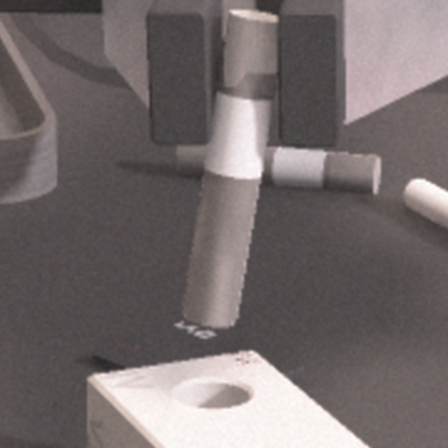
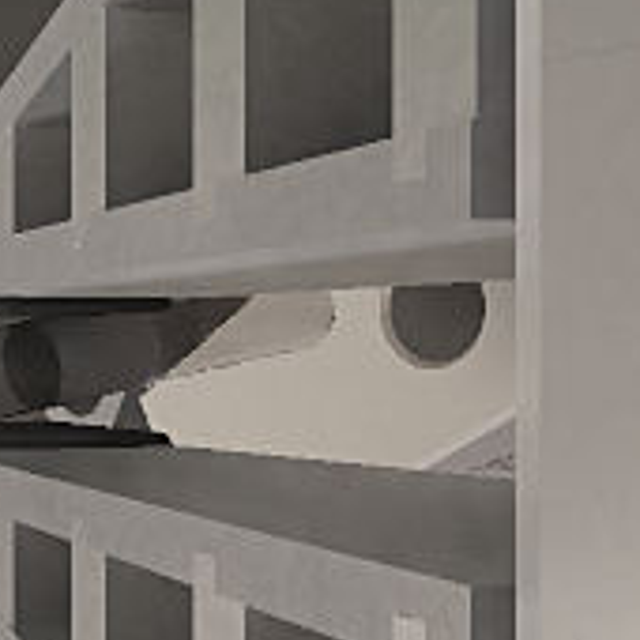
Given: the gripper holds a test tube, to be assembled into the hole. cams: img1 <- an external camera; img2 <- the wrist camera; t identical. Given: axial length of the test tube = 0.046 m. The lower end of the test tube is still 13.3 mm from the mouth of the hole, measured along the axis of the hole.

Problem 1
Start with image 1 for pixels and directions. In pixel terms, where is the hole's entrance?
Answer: [213, 392]

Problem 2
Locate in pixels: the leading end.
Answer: [208, 319]

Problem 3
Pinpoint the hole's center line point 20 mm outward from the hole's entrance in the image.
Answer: [214, 271]

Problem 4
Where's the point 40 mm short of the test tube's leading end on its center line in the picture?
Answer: [251, 59]

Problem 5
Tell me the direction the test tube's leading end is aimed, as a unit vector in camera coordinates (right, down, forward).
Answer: [-0.16, 0.93, 0.33]

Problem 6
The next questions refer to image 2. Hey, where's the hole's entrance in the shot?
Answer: [430, 308]

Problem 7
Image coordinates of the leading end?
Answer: [302, 308]

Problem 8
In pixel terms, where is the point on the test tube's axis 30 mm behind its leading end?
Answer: [72, 357]

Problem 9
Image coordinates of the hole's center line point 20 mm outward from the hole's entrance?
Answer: [270, 312]

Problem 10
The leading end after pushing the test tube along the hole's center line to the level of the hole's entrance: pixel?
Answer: [405, 305]

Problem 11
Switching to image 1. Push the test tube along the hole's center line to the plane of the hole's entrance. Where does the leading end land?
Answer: [208, 400]

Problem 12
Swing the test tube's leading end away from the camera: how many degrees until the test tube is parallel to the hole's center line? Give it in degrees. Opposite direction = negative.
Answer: +5

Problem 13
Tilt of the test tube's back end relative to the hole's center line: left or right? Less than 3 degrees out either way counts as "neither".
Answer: right

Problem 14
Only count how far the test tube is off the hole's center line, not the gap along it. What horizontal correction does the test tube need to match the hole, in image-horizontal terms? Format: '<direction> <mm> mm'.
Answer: right 0.8 mm

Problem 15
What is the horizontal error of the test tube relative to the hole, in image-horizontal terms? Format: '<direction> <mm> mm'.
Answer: left 0.8 mm

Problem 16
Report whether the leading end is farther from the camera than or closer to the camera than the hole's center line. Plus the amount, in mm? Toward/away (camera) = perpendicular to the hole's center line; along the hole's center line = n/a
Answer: closer, 3.0 mm

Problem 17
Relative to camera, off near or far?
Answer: Near

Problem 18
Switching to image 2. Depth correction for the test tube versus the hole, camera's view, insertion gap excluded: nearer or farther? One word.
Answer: nearer
